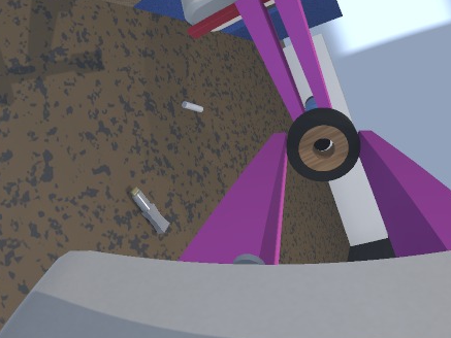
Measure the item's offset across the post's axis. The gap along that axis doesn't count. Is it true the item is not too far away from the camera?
Yes
